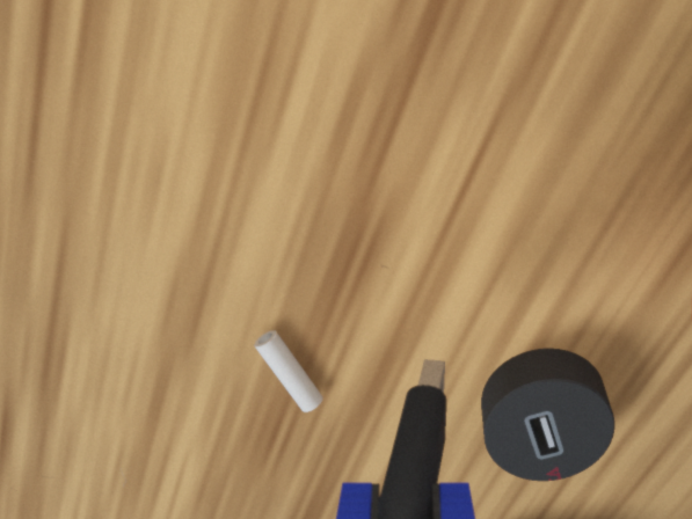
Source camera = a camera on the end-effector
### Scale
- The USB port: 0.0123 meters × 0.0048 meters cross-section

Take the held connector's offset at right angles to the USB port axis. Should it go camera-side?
No.

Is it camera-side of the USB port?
Yes.

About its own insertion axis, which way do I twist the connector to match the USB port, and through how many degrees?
Counterclockwise, through 20 degrees.

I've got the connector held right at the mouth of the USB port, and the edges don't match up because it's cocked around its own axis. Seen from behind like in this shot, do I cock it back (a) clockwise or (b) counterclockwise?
b

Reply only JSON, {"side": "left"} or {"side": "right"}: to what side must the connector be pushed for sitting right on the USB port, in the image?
{"side": "right"}

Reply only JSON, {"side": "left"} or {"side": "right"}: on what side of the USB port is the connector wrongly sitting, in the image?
{"side": "left"}

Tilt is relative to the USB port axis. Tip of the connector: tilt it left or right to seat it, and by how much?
Left by 8°

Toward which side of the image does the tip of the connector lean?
Right

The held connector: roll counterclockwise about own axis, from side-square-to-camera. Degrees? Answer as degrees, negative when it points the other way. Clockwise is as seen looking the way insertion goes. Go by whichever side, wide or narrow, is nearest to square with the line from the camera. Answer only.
9

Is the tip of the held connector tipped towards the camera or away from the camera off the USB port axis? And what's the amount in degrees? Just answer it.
towards, 2°
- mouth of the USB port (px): (544, 435)
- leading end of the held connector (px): (434, 382)
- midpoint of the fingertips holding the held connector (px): (405, 503)
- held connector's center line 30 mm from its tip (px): (412, 478)
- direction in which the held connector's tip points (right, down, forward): [0.16, -0.66, 0.74]

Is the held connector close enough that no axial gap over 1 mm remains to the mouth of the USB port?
no
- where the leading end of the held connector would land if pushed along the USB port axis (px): (433, 353)
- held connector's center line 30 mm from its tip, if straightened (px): (435, 473)
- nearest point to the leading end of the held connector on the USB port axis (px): (550, 466)
